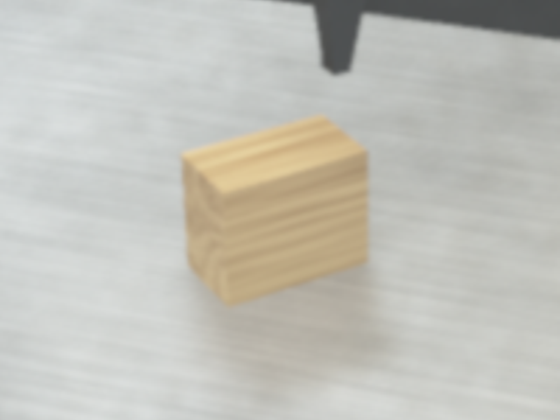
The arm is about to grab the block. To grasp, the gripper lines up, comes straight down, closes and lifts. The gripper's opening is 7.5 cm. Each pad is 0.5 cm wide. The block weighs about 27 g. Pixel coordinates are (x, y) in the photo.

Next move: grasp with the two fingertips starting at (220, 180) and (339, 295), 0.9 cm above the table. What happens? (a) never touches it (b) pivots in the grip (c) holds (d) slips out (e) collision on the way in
c
